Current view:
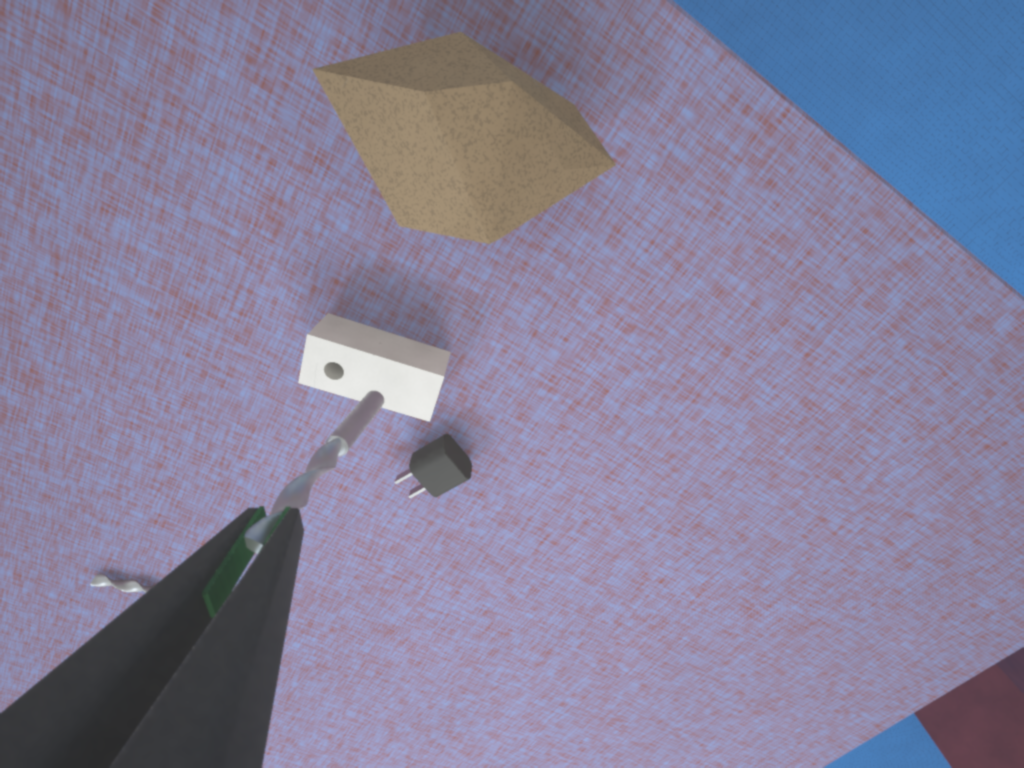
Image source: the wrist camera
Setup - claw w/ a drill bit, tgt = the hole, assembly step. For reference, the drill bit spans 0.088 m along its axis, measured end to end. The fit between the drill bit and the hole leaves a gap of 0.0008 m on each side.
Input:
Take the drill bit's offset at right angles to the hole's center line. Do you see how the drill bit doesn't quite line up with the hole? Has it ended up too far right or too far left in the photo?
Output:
It's ended up too far right.
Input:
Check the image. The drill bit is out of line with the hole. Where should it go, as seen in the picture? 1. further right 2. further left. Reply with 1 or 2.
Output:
2
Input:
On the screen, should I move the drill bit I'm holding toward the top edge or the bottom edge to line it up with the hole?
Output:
bottom
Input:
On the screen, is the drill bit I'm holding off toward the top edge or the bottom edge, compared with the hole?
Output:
top
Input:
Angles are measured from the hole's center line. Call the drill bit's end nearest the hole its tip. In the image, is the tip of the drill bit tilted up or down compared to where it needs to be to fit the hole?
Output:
down
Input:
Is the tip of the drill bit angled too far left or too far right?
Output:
Too far right
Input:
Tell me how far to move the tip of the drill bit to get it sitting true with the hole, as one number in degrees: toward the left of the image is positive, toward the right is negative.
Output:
5°
